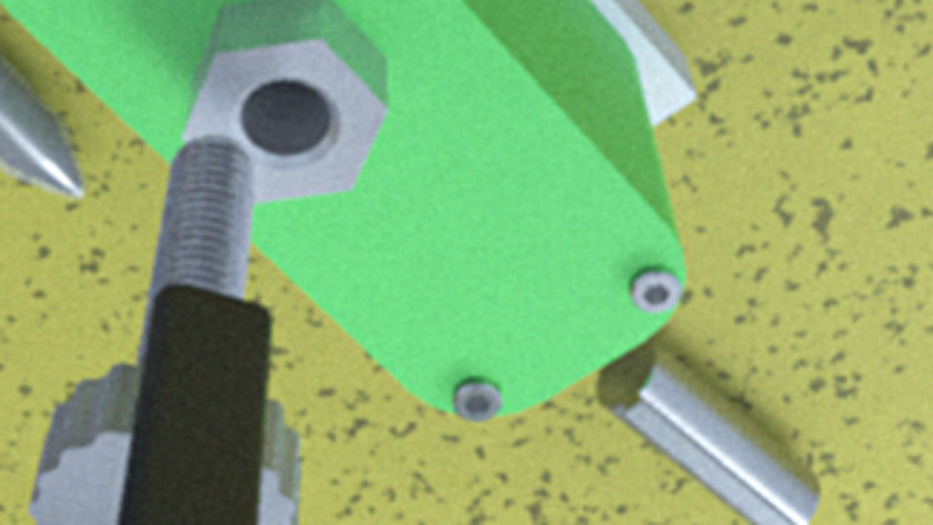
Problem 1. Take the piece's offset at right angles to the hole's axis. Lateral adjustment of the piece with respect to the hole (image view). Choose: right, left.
Right
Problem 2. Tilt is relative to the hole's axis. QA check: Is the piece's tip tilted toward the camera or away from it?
The tip is tilted 3° toward the camera.
